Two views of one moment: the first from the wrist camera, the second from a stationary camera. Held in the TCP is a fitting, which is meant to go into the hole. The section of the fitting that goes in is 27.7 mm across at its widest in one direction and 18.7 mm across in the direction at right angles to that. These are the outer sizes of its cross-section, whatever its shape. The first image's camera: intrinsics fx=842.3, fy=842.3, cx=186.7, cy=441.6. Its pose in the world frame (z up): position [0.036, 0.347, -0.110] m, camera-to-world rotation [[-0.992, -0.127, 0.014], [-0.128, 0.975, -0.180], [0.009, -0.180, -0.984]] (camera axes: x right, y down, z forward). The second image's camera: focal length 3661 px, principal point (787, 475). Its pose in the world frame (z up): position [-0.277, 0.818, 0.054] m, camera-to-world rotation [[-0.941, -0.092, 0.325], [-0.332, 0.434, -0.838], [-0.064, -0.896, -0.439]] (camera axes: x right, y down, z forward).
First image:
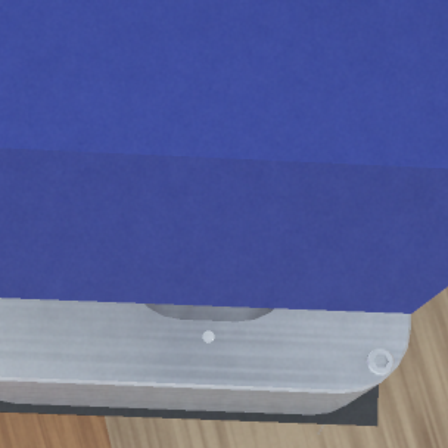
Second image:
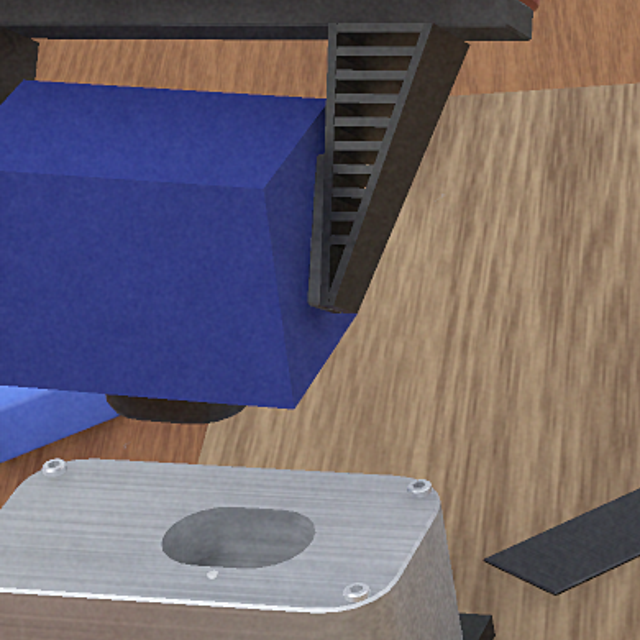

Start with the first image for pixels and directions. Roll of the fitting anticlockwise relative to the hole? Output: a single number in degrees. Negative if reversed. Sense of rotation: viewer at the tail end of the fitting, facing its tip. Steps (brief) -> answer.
Across its tip, its midline runs from (82, 196) to (273, 204)
Matched to the hole, that would run from (82, 195) to (273, 205)
So it's rolled about 1° anticlockwise
=> 1
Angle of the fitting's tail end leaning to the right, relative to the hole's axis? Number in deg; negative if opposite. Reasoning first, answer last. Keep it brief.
Tip at (178, 200)
30 mm back along its center line: (189, 90)
If it were straight, that would be at (177, 90)
The difference has a component of 11.9 px to the right
At about 9.95 px/mm, that's 11.9 / 9.95 = 1.2 mm
Its tail end leans asin(1.2 / 30) = 2° that way, so its tip points to the left
=> 2
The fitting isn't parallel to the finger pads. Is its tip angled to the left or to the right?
left
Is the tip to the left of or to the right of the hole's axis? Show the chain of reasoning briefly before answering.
Tip at (178, 200), hole at (211, 263)
Gap along the axis ≈ 30.2 mm
Pushed straight in, it lands at (179, 264)
Its miss has a component of 31.5 px to the left
Scale that way ≈ 5.82 px/mm
Offset = 31.5 / 5.82 = 5.4 mm
=> left
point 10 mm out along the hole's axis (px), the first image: (213, 244)
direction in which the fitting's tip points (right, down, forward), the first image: [-0.05, 0.08, 1.00]
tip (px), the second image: (181, 397)
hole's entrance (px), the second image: (238, 537)
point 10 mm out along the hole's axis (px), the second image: (229, 491)
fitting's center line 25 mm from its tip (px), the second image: (162, 276)
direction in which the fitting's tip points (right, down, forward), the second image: [0.05, 0.85, 0.53]
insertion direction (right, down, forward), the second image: [0.09, 0.85, 0.52]
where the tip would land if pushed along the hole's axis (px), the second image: (210, 537)
